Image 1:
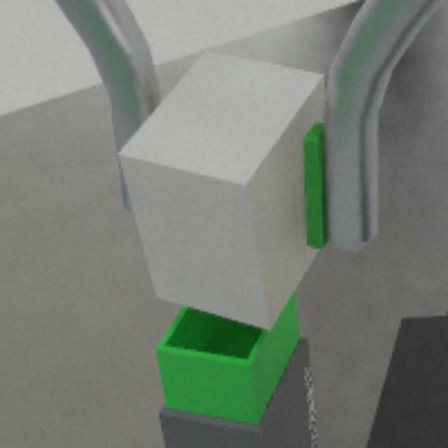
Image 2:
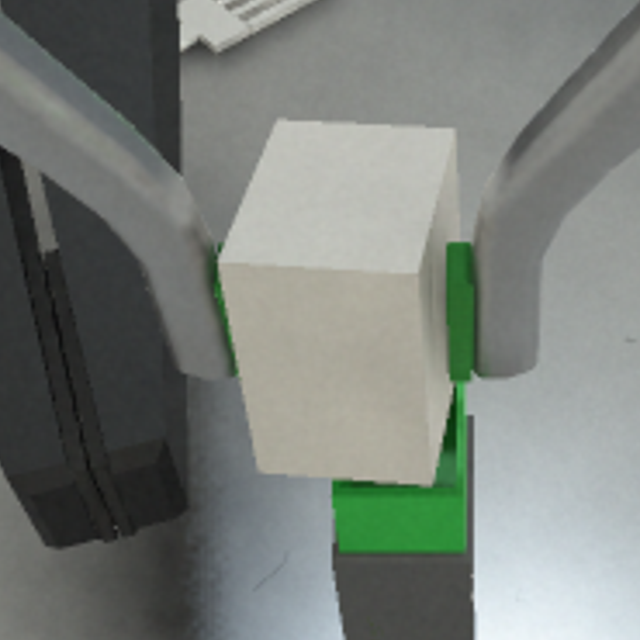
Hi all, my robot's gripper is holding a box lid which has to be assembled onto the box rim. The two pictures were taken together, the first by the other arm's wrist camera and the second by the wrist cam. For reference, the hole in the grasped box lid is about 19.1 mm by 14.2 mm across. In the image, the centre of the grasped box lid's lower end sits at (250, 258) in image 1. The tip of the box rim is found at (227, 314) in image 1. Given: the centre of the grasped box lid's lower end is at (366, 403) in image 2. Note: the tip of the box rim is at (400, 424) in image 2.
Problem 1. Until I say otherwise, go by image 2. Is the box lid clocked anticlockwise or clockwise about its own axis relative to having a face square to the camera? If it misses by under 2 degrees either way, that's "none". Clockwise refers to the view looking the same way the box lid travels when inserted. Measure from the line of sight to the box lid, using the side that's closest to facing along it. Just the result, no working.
Clockwise
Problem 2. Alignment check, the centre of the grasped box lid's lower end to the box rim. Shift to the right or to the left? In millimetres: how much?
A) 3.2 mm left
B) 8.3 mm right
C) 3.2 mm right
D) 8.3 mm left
C
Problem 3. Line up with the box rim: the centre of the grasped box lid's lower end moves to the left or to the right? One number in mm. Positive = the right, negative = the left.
3.2
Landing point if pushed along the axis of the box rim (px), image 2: (371, 449)
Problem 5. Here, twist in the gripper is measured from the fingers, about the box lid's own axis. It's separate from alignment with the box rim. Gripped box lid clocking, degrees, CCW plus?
-7°
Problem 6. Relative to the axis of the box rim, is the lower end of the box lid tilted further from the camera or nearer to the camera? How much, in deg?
Nearer, 9 degrees
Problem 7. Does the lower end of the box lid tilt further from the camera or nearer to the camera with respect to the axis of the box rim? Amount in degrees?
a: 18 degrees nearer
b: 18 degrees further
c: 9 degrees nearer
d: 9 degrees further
c
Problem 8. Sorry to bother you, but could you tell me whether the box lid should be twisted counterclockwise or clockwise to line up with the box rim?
Counterclockwise
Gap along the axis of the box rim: 7.6 mm
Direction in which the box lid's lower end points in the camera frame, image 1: [0.07, 0.72, 0.69]
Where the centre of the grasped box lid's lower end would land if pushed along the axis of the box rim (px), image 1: (255, 302)
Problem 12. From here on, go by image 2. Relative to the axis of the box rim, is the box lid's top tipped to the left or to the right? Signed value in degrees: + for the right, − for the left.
0
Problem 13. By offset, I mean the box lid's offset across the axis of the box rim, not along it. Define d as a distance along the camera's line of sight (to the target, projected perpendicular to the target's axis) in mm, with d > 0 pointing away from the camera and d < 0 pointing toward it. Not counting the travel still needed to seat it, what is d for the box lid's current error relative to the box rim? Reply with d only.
-2.9
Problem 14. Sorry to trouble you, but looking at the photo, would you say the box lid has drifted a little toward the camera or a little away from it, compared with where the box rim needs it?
toward
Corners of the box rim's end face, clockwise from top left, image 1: (207, 268), (294, 281), (250, 366), (155, 350)
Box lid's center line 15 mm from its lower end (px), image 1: (235, 175)
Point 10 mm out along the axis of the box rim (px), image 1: (219, 255)
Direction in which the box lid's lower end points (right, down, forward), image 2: [0.02, 0.69, 0.72]
